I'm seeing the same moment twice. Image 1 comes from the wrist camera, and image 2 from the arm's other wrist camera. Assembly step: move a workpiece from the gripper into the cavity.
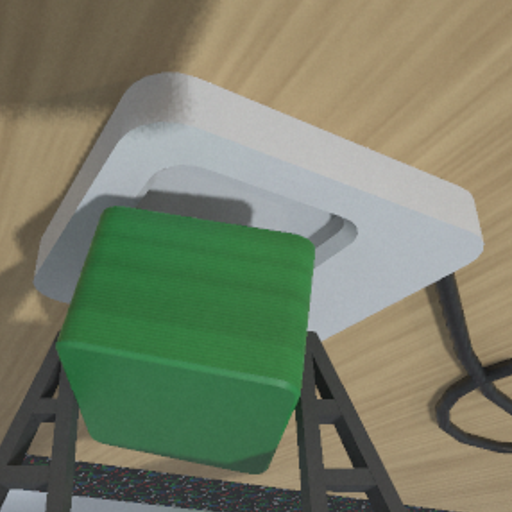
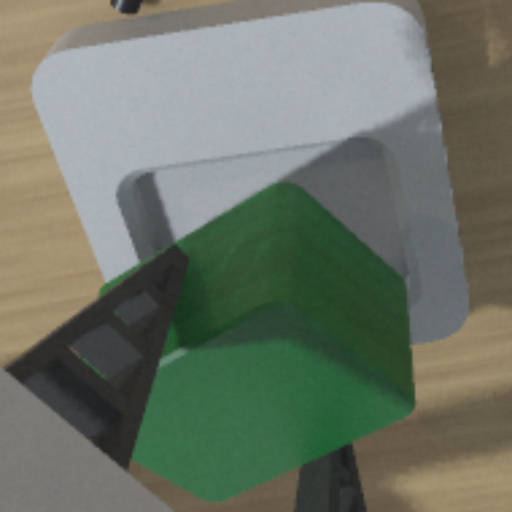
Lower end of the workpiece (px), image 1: (203, 291)
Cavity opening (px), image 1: (205, 260)
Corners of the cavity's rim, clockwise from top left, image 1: (173, 167), (355, 230), (226, 321), (81, 284)
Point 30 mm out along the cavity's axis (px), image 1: (200, 438)
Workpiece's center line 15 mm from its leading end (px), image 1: (184, 377)
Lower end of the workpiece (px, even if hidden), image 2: (254, 287)
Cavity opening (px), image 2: (273, 246)
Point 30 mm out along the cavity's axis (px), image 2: (249, 391)
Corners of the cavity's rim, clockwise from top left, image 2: (122, 182), (381, 144), (413, 305), (178, 336)
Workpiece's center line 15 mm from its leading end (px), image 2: (246, 372)
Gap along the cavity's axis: 7 mm
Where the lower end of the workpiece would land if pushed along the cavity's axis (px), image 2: (259, 256)
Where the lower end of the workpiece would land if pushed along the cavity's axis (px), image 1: (204, 250)
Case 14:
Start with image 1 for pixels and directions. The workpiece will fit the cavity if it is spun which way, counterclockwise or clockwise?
clockwise
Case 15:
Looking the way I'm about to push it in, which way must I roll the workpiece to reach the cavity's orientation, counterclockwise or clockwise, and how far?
Clockwise, 26.9°.
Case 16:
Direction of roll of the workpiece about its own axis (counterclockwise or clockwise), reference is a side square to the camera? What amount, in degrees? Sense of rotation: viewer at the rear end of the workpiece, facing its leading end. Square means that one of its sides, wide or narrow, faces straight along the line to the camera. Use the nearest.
4.5 deg counterclockwise
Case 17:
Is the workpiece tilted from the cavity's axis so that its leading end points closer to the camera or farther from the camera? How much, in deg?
4.0 deg farther
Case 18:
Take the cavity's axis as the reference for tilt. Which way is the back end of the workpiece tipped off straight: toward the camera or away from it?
The back end is tipped toward the camera.
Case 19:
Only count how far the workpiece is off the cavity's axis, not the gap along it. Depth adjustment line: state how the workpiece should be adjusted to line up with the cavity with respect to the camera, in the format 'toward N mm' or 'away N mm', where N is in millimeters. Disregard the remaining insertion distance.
away 3 mm
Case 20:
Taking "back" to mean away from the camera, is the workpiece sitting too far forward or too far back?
too far forward
